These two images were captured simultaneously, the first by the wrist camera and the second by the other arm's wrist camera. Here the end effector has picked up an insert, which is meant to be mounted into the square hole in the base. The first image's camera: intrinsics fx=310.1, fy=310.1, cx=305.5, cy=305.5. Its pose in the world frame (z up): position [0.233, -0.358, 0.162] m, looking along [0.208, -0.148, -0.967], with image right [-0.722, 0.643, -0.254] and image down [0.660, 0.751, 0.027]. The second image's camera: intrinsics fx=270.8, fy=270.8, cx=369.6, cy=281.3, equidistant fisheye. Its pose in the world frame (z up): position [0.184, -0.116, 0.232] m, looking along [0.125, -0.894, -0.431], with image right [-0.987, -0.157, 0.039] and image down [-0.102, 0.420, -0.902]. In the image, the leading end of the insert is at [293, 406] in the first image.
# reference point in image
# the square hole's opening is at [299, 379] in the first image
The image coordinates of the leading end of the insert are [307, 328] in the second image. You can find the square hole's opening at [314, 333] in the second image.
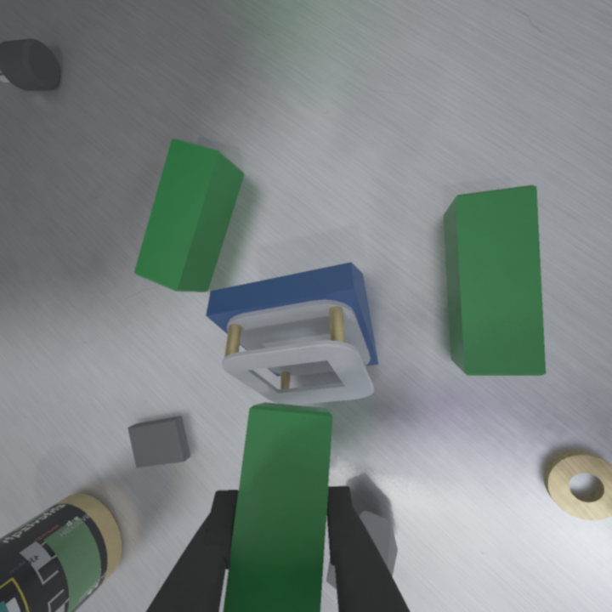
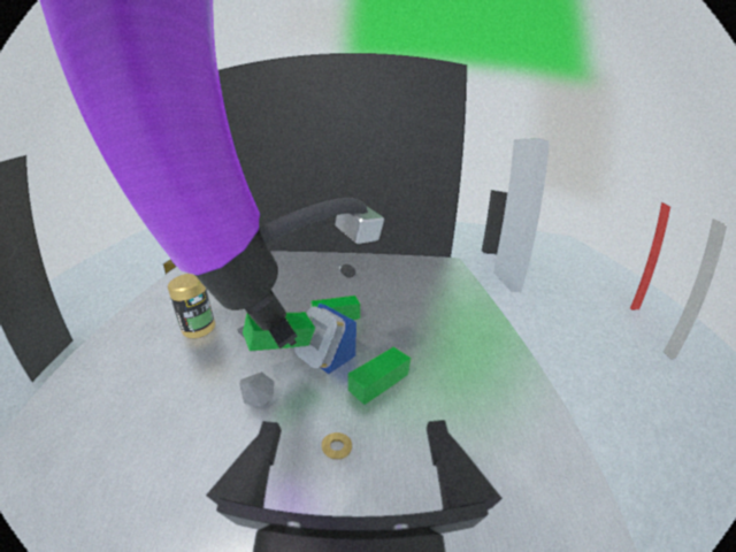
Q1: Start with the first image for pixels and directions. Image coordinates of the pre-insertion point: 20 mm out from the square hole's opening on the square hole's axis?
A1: [299, 431]
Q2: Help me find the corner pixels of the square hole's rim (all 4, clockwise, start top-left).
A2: [247, 370], [327, 360], [345, 386], [278, 393]
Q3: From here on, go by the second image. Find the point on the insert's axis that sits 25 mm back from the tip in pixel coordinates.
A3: [288, 330]
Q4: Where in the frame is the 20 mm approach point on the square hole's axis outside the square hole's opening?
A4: [302, 331]
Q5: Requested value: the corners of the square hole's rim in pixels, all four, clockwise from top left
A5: [310, 315], [327, 326], [318, 350], [301, 339]
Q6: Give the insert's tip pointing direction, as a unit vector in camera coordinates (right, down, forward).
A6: [0.74, 0.04, 0.68]
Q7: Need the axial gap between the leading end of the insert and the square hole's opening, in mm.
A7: 11.8
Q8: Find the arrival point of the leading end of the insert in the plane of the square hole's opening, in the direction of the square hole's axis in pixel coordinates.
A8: [314, 329]
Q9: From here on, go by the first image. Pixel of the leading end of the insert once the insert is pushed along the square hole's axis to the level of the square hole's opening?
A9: [294, 376]
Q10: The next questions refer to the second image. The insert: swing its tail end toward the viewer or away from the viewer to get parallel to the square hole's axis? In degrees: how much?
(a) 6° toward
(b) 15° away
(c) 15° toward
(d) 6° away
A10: c
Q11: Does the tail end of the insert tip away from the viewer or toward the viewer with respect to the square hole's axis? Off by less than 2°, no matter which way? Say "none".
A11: away
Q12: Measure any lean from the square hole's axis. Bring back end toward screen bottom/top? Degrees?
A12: Toward screen top, 10°
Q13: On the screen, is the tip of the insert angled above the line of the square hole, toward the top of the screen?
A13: Yes
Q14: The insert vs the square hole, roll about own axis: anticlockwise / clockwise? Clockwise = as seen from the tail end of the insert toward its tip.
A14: clockwise
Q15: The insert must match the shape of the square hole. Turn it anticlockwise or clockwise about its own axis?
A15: anticlockwise
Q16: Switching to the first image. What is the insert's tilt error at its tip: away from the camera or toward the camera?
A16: The tip is off by 17° toward the camera.
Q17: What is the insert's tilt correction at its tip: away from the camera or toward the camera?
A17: The tip needs 17° away from the camera.
